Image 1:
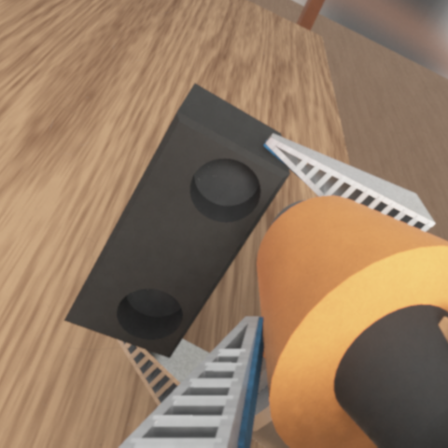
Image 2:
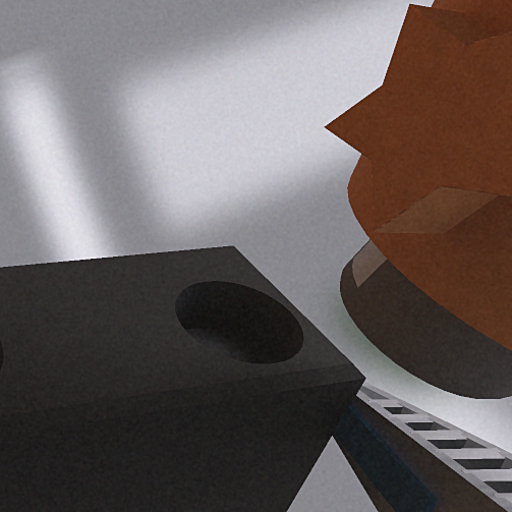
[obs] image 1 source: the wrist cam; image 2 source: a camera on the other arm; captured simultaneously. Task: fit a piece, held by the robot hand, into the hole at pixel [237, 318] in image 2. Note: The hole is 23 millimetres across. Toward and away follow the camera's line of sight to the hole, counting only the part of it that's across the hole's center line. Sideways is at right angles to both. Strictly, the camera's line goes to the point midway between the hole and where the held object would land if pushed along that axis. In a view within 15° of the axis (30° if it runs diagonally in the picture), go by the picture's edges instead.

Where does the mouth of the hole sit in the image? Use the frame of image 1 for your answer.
(225, 191)
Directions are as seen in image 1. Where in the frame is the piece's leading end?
(302, 231)
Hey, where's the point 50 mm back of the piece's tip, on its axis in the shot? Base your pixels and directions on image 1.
(384, 342)
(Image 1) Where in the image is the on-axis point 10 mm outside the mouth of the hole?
(224, 204)
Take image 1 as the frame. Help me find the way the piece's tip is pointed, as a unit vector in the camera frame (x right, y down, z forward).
[-0.37, -0.41, 0.84]
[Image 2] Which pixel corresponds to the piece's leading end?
(421, 323)
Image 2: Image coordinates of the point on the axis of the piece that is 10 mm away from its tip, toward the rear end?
(483, 274)
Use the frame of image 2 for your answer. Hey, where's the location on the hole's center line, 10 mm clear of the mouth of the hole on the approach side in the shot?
(252, 276)
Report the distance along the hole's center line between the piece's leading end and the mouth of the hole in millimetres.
18.6 mm
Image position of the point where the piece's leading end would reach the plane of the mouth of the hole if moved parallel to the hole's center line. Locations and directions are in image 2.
(364, 414)
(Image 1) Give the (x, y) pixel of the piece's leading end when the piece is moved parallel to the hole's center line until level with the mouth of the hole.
(296, 205)
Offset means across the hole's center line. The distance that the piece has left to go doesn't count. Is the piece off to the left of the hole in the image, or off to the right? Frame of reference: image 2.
It's off to the right.
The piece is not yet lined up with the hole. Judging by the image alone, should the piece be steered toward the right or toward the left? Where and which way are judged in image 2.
Toward the left
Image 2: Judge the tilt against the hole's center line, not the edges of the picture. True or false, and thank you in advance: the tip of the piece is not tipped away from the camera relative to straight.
False
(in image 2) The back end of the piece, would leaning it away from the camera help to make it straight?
Yes
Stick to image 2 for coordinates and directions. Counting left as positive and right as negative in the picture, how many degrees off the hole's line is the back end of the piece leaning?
-14°
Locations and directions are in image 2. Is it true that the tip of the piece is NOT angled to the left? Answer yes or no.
no
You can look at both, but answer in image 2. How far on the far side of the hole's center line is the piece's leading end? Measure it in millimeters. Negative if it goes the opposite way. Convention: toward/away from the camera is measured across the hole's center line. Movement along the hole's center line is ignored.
-9.1
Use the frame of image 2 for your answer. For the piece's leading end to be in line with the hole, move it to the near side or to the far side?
Far side
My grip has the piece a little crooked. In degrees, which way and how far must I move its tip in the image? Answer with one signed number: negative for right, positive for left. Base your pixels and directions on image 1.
-14°
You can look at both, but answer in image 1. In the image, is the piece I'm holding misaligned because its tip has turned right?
No
